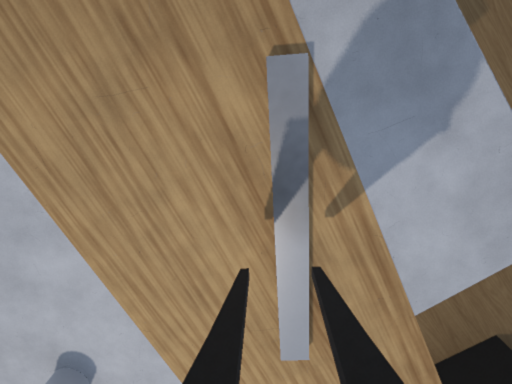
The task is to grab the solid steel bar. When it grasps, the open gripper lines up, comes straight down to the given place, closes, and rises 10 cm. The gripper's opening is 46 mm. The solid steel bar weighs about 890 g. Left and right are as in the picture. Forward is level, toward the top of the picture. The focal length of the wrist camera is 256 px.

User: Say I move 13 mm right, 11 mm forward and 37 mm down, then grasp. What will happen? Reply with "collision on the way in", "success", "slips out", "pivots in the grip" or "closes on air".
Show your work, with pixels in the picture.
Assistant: Open fingertips: (267, 235) and (320, 234)
Their height above the table: 9 mm
Way in: clear.
The fingers overlap it by 6 mm from their tips.
Width at the pads: 28 mm
Once gripped, the pads press on it head-on.
Weight: about 890 g
Center of mass: (291, 233), 1 mm horizontally from the middle of where it's gripped
The pads can hold that.
Answer: success

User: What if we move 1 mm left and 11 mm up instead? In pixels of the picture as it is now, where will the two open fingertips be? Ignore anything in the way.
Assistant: (247, 282) and (313, 280)

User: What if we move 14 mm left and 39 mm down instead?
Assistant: (235, 245) and (287, 243)

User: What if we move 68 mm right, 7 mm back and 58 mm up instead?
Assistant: (371, 352) and (461, 351)

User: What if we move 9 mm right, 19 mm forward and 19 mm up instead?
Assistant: (260, 265) and (332, 263)
